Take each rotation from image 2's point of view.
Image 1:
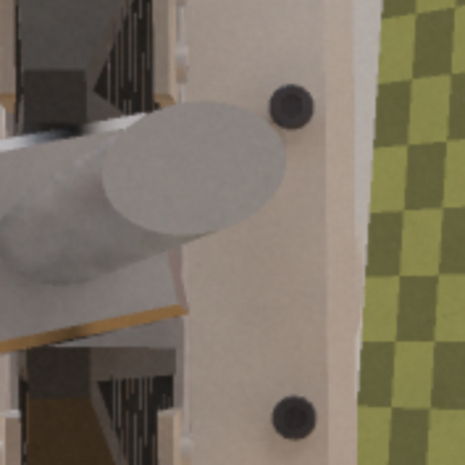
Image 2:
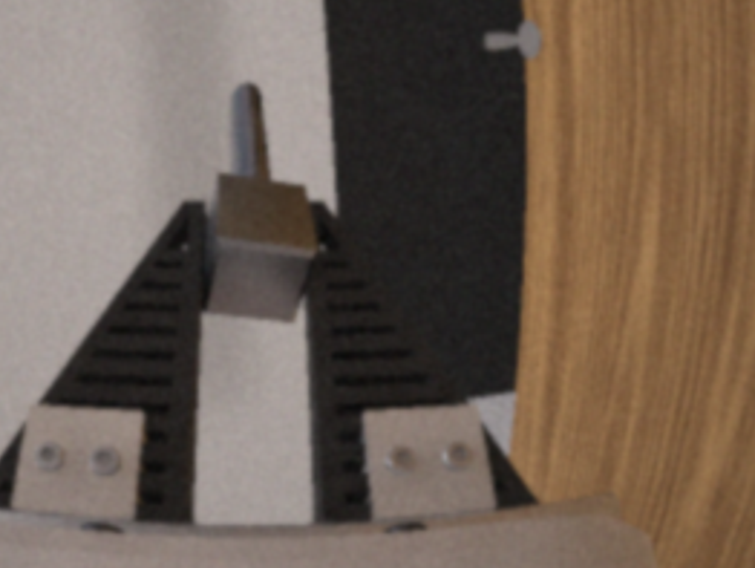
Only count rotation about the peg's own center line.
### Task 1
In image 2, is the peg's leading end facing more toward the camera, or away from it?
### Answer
away
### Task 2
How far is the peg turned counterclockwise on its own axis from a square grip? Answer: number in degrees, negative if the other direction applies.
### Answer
-12
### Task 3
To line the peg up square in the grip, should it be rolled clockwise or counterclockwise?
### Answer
counterclockwise
